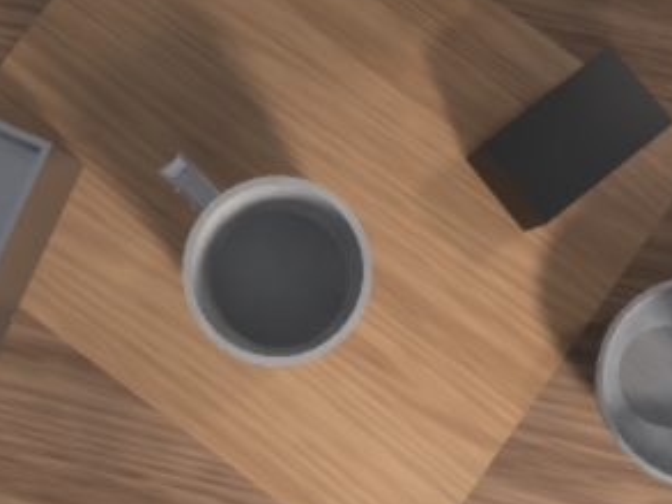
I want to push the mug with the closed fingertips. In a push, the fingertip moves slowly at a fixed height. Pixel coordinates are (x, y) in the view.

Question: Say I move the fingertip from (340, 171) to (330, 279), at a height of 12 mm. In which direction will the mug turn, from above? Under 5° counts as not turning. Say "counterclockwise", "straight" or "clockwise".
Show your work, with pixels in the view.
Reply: In the view, it goes mostly down.
The center of mass is at (269, 266).
The push's line passes right of the center of mass.
Pushing down, right of the center of mass, turns it clockwise.
Answer: clockwise
